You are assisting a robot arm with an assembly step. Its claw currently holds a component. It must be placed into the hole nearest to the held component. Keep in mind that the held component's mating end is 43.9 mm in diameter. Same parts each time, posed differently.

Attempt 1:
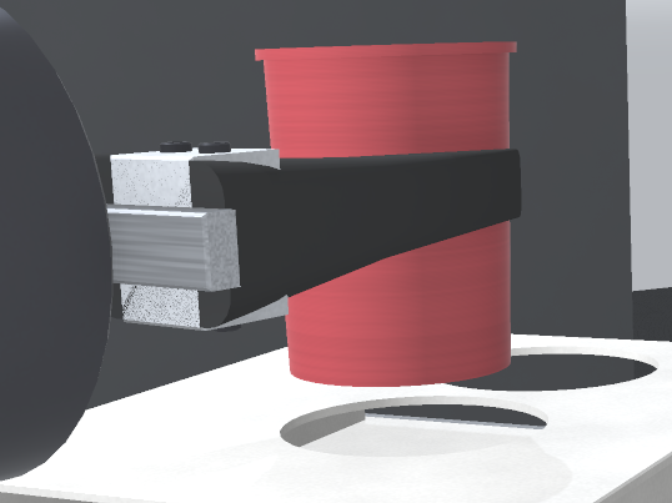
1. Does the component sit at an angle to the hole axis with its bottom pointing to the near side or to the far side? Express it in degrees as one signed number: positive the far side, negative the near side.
0
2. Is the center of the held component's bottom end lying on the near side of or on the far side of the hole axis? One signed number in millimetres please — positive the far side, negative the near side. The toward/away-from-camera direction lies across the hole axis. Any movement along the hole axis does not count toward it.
3
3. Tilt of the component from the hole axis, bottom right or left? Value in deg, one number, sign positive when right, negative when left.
0
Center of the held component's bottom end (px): x=400, y=365

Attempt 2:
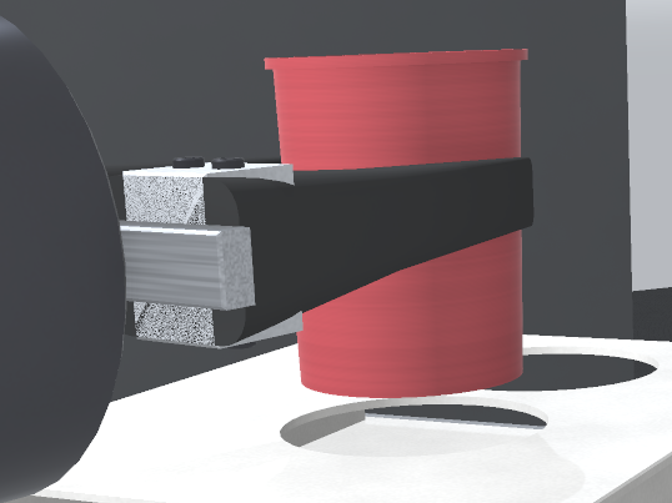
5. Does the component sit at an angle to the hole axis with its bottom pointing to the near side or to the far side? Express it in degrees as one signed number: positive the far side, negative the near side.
0
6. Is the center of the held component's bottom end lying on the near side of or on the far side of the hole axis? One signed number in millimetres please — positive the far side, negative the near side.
0
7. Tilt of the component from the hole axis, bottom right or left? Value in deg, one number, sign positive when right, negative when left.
0
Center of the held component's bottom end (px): x=412, y=374

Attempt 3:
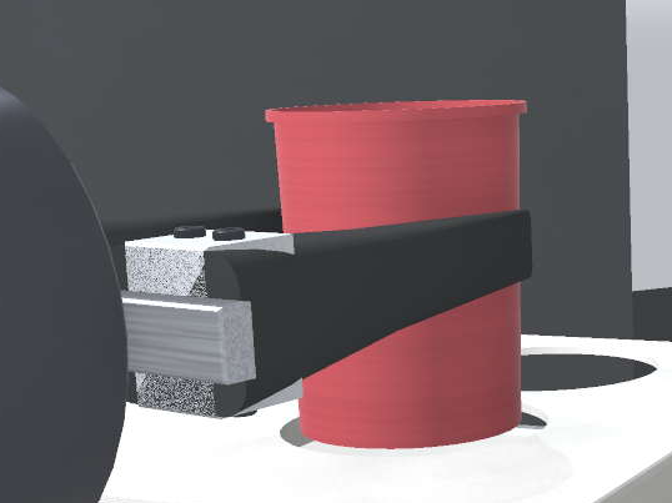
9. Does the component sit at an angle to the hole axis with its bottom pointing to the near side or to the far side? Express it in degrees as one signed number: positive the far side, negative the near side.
0
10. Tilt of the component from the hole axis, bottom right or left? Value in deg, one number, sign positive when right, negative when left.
0
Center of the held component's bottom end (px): x=411, y=422

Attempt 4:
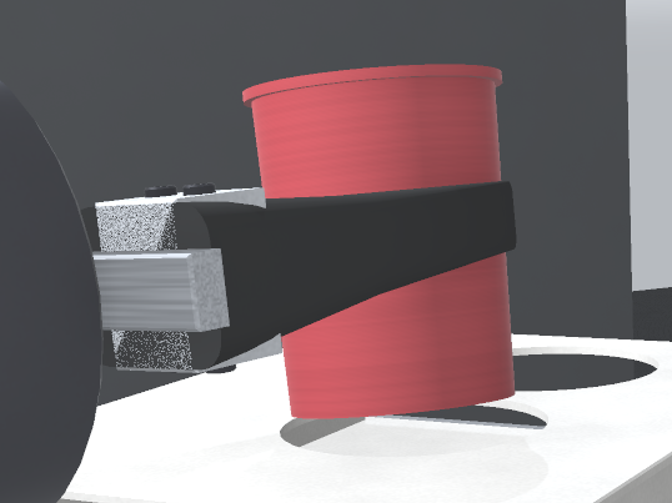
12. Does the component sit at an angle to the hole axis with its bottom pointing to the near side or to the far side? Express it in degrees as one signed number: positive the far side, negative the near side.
-8
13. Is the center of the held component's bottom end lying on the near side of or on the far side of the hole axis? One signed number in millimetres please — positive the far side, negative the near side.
-5
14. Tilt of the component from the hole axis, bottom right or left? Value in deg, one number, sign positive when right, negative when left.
3
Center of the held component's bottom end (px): x=403, y=404

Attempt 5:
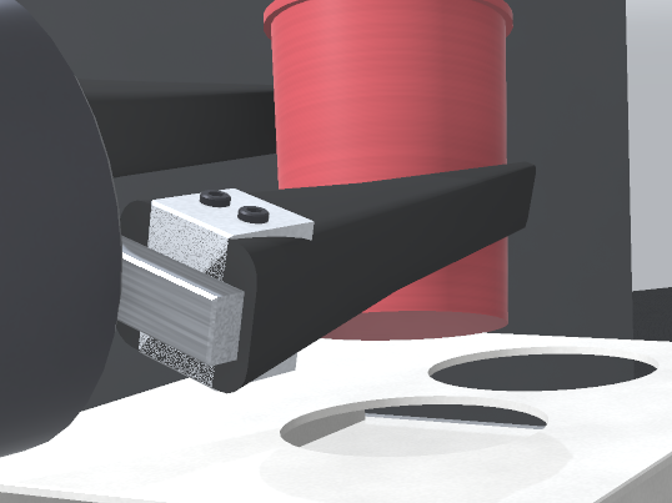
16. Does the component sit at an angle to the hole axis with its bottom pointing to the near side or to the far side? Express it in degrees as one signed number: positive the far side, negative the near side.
-17
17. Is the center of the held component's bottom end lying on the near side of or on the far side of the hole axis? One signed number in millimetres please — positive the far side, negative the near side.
2
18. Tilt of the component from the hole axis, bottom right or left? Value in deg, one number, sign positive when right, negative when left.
-1
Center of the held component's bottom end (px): x=397, y=326

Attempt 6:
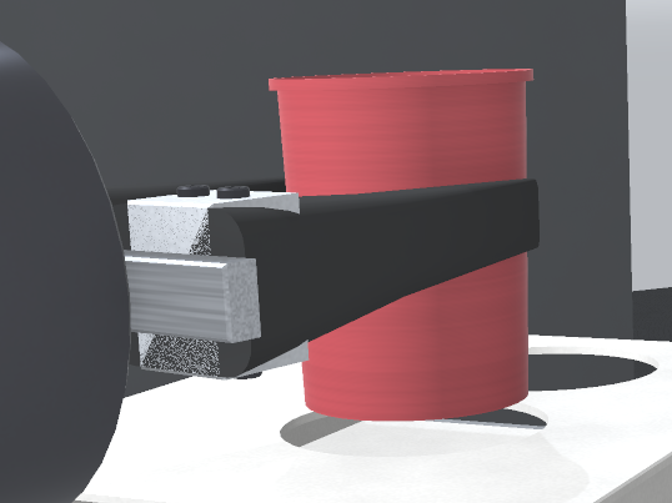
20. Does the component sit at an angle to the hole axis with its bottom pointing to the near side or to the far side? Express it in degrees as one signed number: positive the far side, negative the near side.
0
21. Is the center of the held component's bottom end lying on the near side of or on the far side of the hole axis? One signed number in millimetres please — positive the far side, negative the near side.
-3
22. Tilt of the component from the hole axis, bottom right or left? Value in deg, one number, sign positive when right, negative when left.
0
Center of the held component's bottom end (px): x=417, y=396

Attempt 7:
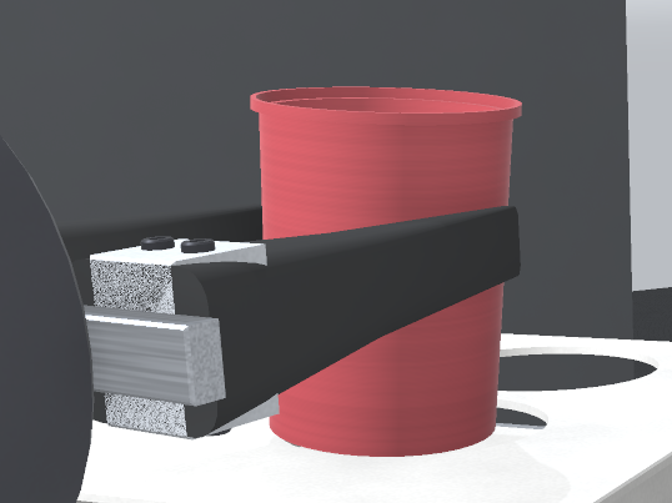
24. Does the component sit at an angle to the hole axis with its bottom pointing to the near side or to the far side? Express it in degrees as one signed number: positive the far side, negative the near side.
4
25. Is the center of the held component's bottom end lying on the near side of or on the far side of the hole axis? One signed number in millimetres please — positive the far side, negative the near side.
-7
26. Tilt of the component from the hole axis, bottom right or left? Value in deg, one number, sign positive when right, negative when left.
-4
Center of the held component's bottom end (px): x=383, y=422

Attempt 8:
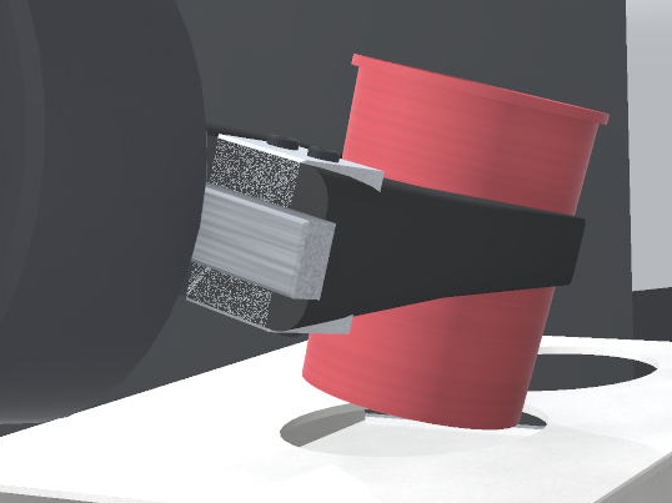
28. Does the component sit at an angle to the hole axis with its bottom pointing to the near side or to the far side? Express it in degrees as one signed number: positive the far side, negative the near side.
0
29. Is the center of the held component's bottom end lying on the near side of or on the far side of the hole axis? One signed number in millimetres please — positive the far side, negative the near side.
-1
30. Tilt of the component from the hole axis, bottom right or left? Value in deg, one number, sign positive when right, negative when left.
-15
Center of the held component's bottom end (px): x=411, y=396
